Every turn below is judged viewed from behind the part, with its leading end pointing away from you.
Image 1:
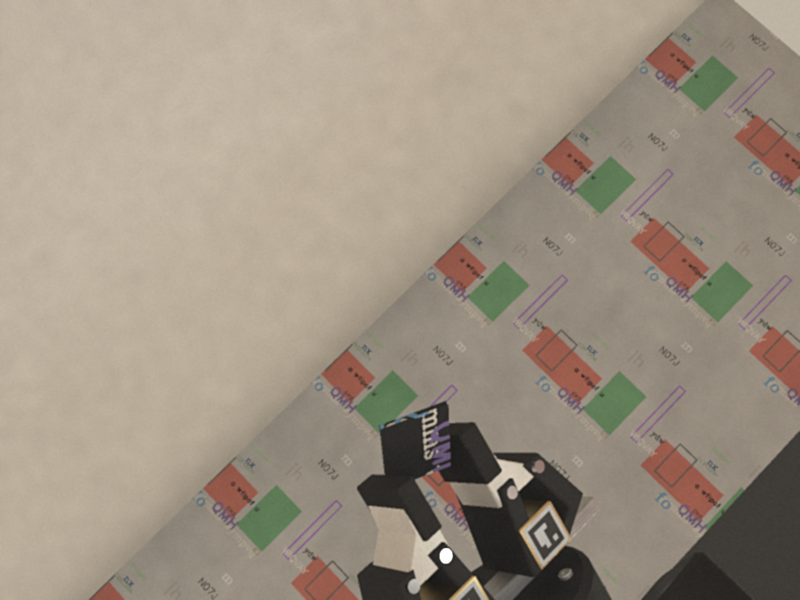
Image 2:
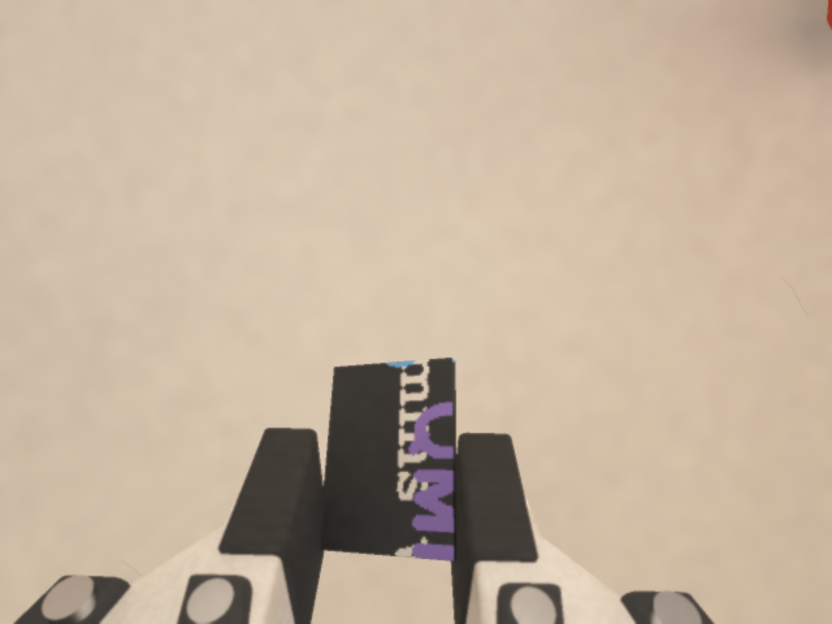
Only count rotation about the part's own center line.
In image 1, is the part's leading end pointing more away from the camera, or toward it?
toward
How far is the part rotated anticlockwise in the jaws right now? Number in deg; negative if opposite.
22
